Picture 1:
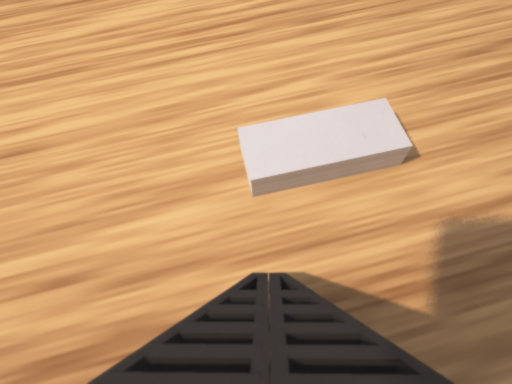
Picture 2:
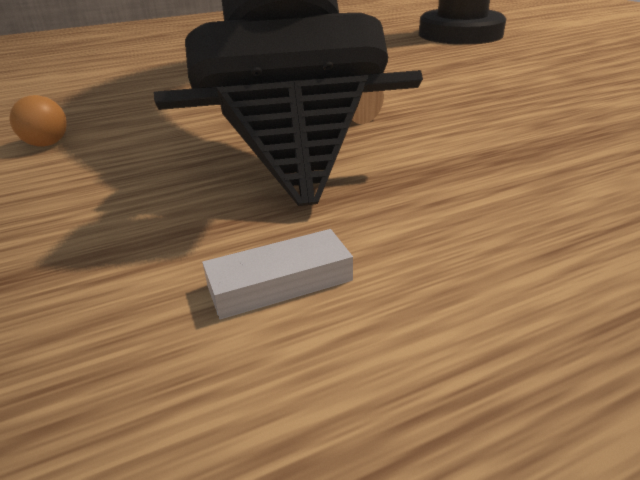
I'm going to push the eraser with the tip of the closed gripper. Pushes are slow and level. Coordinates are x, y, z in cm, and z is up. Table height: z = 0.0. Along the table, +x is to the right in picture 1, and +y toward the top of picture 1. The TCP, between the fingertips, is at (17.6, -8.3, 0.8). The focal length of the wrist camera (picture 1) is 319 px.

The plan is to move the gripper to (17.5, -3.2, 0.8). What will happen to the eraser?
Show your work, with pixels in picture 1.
The push goes from (268, 278) to (262, 135).
In picture 1, it goes mostly up.
The center of mass is at (320, 146).
The push's line passes left of the center of mass.
Pushing up, left of the center of mass, turns it clockwise.
Answer: It slides, and turns clockwise by about 35° (seen from above).
